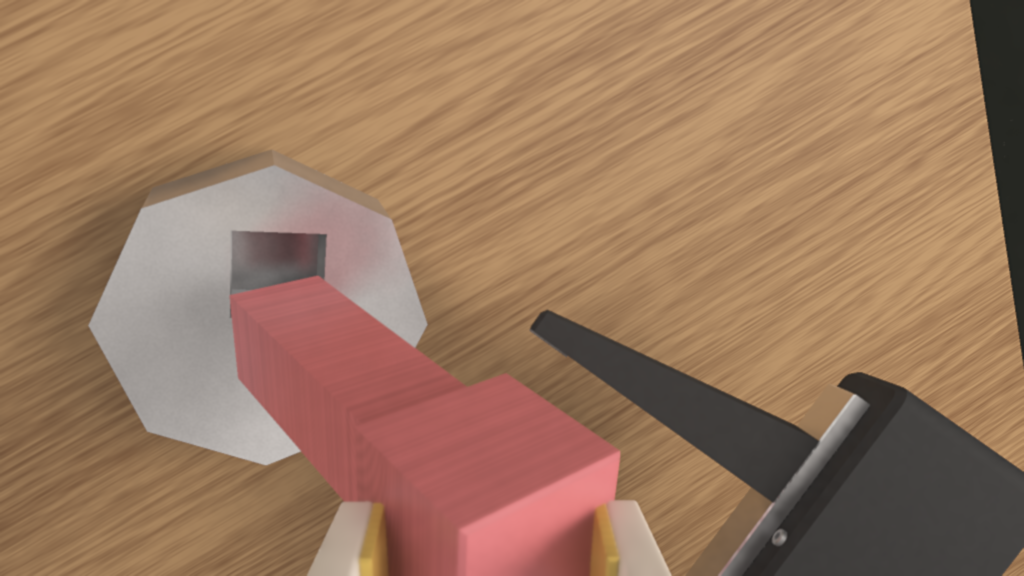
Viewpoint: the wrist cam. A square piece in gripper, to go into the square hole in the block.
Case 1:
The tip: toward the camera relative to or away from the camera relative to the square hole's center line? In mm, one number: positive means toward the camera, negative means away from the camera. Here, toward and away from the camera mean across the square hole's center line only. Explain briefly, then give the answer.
Tip at [276, 324], square hole at [278, 276]
Gap along the axis ≈ 15.5 mm
Pushed straight in, it lands at [275, 306]
Its miss has a component of 30.1 px away from the camera
Scale that way ≈ 2.99 px/mm
Offset = 30.1 / 2.99 = 10.1 mm
Final answer: -10.1
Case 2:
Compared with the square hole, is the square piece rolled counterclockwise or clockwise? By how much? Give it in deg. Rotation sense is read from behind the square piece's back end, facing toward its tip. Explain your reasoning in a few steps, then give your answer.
Across its tip, its midline runs from [236, 335] to [315, 315]
Matched to the square hole, that would run from [236, 330] to [315, 319]
So it's rolled about 6° counterclockwise
Final answer: counterclockwise, 6°
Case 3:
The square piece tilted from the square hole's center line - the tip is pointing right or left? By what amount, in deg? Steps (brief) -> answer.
Tip at [276, 324]
50 mm back along its center line: [357, 400]
If it were straight, that would be at [284, 403]
The difference has a component of 74.2 px right
At about 4.21 px/mm, that's 74.2 / 4.21 = 17.6 mm
Its back end leans asin(17.6 / 50) = 21° that way, so its tip points left
Final answer: left, 21°
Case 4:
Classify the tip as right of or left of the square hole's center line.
left
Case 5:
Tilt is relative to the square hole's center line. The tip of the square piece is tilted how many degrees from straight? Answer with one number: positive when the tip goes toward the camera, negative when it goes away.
+5°
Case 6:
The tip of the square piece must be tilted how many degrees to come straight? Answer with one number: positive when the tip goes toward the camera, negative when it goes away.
-5°
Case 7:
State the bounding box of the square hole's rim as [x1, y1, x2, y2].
[229, 230, 326, 318]
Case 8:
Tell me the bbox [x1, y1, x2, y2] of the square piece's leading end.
[232, 278, 316, 371]
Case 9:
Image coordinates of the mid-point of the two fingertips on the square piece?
[489, 547]
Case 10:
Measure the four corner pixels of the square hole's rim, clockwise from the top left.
[230, 230], [326, 233], [322, 318], [229, 318]
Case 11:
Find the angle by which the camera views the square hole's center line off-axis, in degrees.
19°
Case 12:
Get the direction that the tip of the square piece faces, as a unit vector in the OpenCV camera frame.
[-0.62, -0.34, 0.71]
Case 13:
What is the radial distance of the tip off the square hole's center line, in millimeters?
10.2 mm
